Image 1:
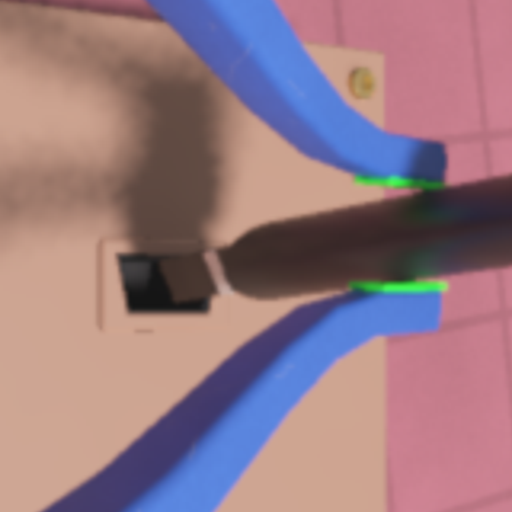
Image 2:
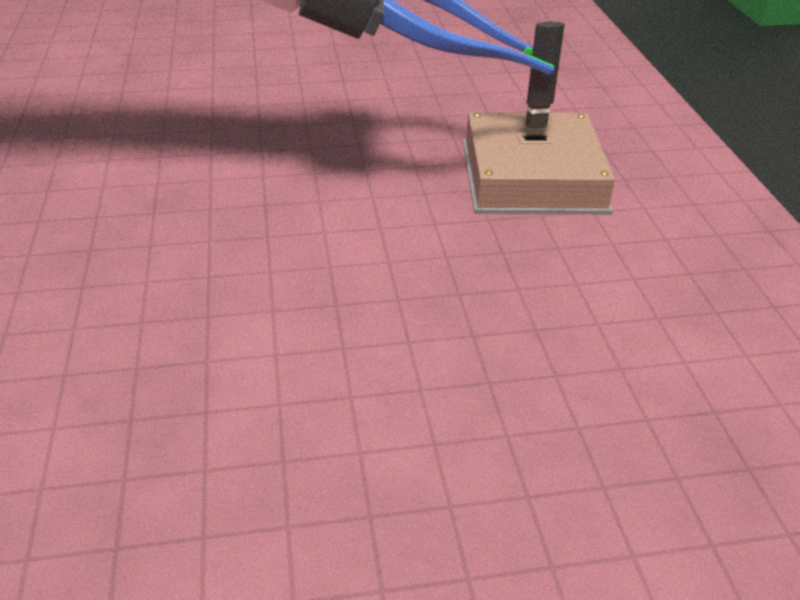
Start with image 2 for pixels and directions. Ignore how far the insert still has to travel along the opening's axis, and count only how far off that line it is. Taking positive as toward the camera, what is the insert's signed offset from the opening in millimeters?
-2 mm
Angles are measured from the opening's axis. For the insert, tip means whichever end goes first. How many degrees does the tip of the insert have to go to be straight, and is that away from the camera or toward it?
4.7°, away from the camera
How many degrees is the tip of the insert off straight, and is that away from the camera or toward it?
4.7°, toward the camera
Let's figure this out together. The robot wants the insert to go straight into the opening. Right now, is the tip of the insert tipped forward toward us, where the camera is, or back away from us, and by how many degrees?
Forward toward us, 4.7 degrees.
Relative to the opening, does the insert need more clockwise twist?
Yes.
